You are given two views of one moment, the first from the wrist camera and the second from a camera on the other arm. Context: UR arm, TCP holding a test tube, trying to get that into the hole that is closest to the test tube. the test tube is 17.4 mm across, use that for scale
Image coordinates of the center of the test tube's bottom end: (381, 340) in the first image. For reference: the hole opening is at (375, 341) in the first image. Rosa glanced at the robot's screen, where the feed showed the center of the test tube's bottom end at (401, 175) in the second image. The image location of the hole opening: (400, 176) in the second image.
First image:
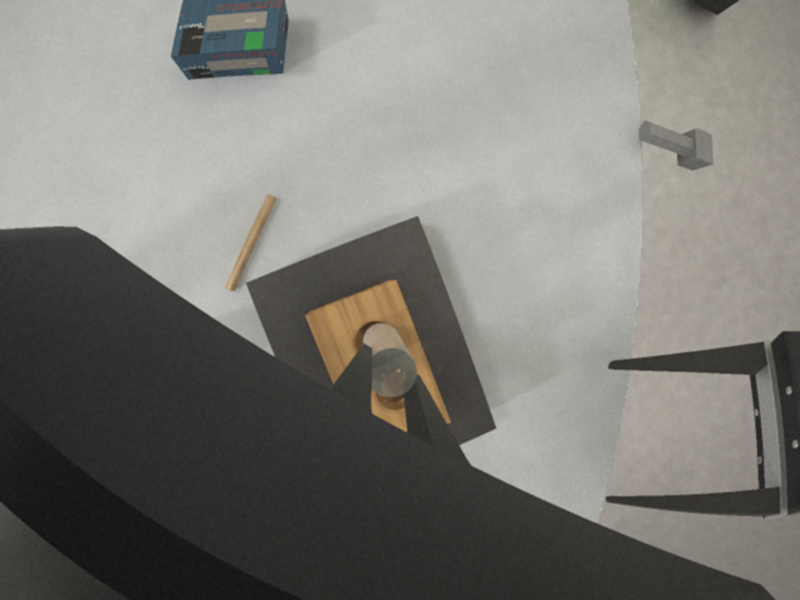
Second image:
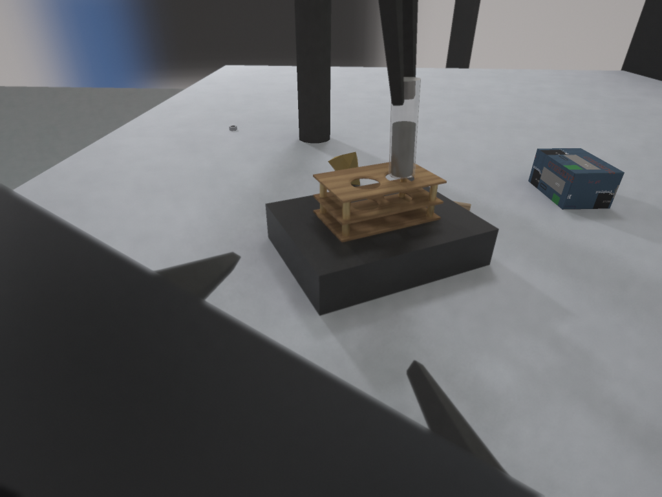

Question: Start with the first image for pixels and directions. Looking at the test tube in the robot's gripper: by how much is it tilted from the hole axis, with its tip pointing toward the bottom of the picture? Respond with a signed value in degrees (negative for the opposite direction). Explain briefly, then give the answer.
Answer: Tip at (381, 340)
50 mm back along its center line: (389, 365)
If it were straight, that would be at (392, 359)
The difference has a component of 6.6 px toward the bottom of the picture
At about 2.69 px/mm, that's 6.6 / 2.69 = 2.5 mm
Its tail end leans asin(2.5 / 50) = 3° that way, so its tip points toward the top of the picture
Answer: -3
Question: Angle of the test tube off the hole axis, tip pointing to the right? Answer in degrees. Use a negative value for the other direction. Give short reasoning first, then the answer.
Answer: Tip at (381, 340)
50 mm back along its center line: (389, 365)
If it were straight, that would be at (392, 359)
The difference has a component of 3.7 px to the left
At about 2.73 px/mm, that's 3.7 / 2.73 = 1.4 mm
Its tail end leans asin(1.4 / 50) = 2° that way, so its tip points to the right
Answer: 2
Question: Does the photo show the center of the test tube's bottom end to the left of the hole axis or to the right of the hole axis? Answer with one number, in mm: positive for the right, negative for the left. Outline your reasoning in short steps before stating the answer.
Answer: Tip at (381, 340), hole at (375, 341)
Gap along the axis ≈ 1.7 mm
Pushed straight in, it lands at (381, 340)
Its miss has a component of 5.4 px to the right
Scale that way ≈ 2.08 px/mm
Offset = 5.4 / 2.08 = 2.6 mm
Answer: 2.6
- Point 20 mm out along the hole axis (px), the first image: (379, 347)
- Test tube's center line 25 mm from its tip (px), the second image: (403, 138)
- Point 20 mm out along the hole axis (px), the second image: (403, 147)
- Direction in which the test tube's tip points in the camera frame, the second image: [0.04, 0.86, 0.51]
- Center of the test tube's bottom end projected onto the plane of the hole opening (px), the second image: (401, 177)
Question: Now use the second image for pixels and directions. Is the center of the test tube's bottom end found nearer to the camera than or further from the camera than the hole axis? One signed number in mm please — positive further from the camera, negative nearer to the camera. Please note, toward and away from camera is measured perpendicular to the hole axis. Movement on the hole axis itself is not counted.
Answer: -2.4
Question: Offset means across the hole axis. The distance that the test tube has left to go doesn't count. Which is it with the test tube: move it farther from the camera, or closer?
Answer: Move it farther from the camera, 2.4 mm.
